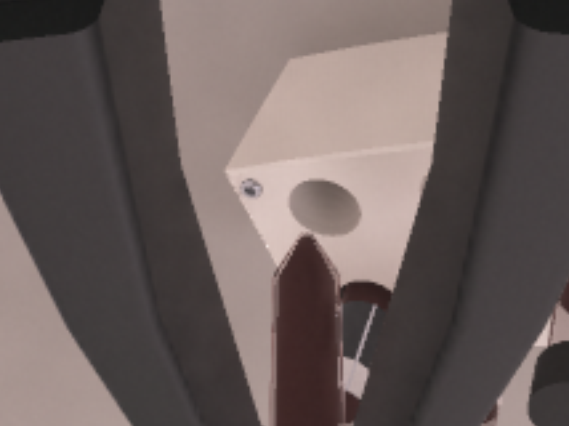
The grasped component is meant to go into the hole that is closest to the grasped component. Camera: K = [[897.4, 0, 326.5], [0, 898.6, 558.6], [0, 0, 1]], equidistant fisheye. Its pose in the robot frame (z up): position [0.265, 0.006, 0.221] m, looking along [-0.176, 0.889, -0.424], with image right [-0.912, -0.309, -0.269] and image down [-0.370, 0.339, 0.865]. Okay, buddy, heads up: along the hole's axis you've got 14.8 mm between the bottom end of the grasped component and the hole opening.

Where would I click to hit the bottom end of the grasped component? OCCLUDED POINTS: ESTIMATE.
[306, 237]
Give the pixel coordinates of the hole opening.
[324, 208]
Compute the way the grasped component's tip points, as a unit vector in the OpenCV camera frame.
[-0.02, -0.91, 0.42]
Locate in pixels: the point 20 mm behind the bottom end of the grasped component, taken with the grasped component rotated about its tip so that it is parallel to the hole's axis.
[279, 300]
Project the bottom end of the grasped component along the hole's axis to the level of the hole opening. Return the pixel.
[324, 196]
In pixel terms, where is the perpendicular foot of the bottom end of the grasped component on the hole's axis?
[306, 249]
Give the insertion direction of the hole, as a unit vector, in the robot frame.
[0.00, 0.00, -1.00]
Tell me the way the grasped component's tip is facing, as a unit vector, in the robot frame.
[0.28, 0.07, -0.96]
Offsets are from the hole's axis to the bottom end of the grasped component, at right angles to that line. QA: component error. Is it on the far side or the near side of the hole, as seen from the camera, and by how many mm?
Near side, 3.6 mm
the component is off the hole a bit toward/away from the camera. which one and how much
toward, 3.6 mm
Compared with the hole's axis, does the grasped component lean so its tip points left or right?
Left
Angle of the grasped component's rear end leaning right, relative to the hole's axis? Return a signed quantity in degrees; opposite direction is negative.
16
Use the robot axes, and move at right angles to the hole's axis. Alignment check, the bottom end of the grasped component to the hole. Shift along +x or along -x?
-x
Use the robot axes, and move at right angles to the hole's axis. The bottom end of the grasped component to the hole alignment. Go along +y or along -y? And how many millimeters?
3.6 mm +y
